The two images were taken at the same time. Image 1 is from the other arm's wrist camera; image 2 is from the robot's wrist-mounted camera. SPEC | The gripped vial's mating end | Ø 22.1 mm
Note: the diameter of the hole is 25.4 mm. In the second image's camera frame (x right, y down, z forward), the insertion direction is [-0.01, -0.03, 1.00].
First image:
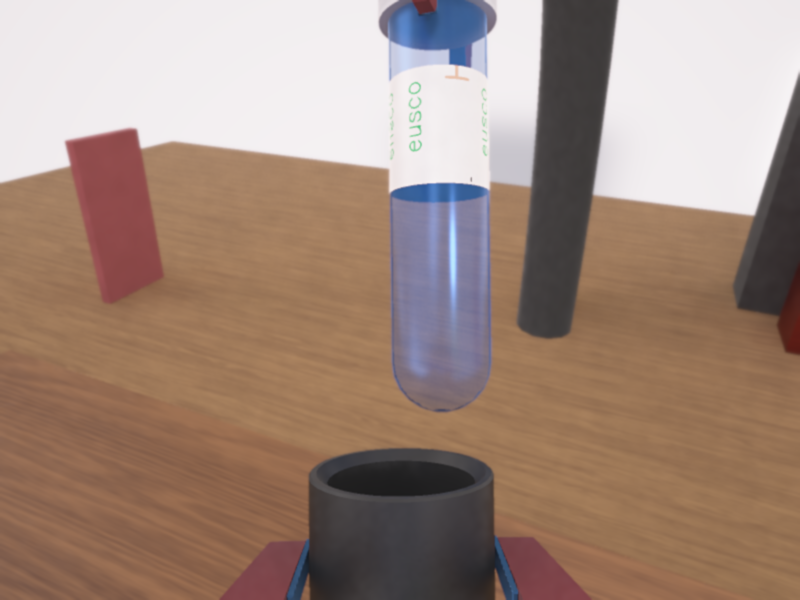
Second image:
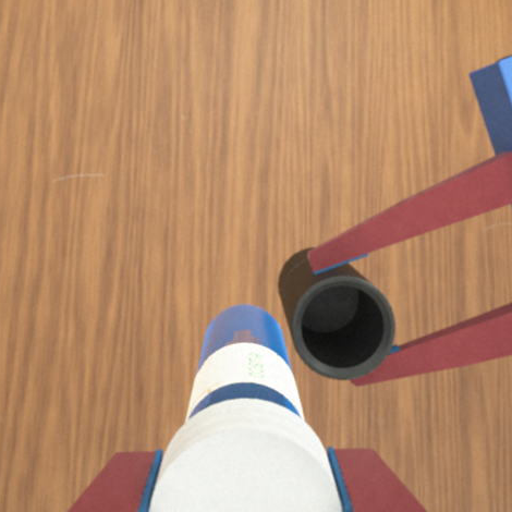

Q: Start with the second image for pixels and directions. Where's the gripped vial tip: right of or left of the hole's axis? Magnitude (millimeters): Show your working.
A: Tip at (244, 334), hole at (343, 328)
Gap along the axis ≈ 4.9 mm
Pushed straight in, it lands at (243, 330)
Its miss has a component of 95.4 px left
Scale that way ≈ 3.32 px/mm
Offset = 95.4 / 3.32 = 28.7 mm
So: left, 28.7 mm
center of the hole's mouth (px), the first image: (401, 469)
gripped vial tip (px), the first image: (441, 410)
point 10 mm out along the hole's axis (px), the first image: (400, 411)
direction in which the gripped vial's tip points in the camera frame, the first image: [0.01, 1.00, -0.02]
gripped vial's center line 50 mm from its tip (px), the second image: (244, 396)
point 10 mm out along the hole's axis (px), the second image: (349, 337)
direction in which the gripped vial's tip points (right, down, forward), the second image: [-0.01, -0.03, 1.00]
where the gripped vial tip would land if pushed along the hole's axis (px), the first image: (442, 433)
